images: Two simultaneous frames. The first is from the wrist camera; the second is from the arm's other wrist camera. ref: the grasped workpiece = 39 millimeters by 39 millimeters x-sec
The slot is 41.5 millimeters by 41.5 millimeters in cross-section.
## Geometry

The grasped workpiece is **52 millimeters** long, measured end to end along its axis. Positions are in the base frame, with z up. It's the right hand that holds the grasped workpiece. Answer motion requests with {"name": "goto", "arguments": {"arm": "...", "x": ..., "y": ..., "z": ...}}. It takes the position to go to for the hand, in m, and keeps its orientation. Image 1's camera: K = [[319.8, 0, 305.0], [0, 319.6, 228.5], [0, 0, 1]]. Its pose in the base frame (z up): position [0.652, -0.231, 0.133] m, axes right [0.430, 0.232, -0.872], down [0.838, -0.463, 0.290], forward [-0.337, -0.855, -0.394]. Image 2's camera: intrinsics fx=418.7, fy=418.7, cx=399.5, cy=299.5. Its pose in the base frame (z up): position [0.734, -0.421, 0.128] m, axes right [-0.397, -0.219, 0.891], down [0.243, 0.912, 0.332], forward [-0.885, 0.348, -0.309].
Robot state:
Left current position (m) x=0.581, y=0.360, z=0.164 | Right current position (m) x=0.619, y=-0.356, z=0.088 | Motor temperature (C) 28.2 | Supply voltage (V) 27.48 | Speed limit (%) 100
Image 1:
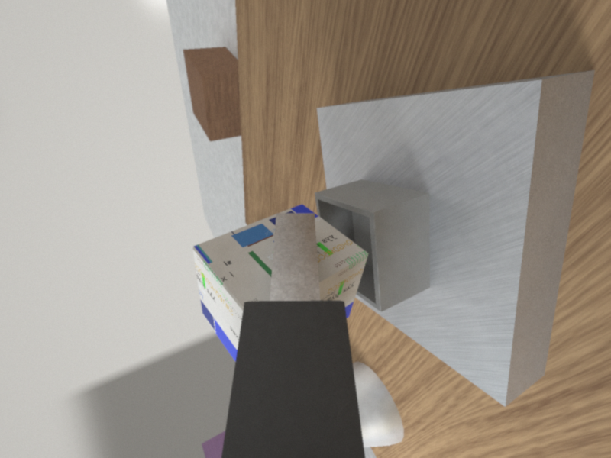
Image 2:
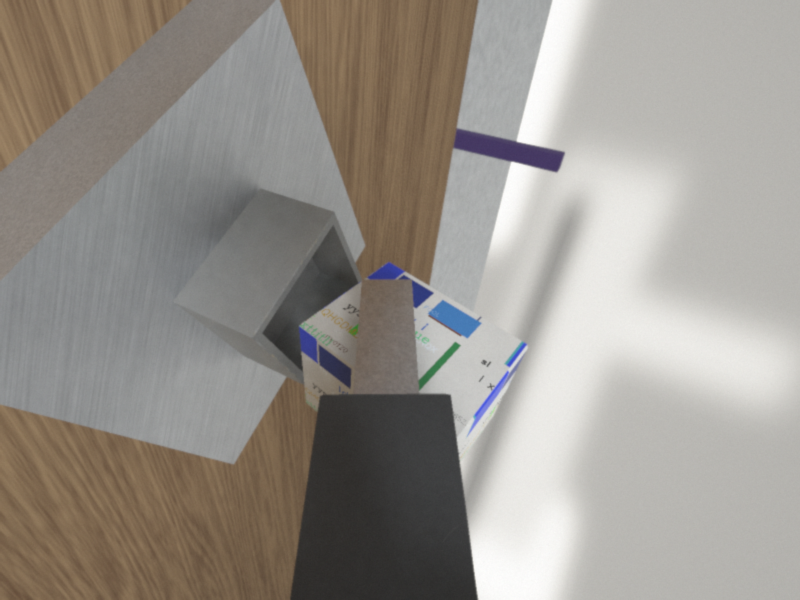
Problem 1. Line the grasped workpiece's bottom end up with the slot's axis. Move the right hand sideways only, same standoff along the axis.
{"name": "goto", "arguments": {"arm": "right", "x": 0.616, "y": -0.360, "z": 0.088}}

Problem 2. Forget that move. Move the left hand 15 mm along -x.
{"name": "goto", "arguments": {"arm": "left", "x": 0.566, "y": 0.360, "z": 0.164}}
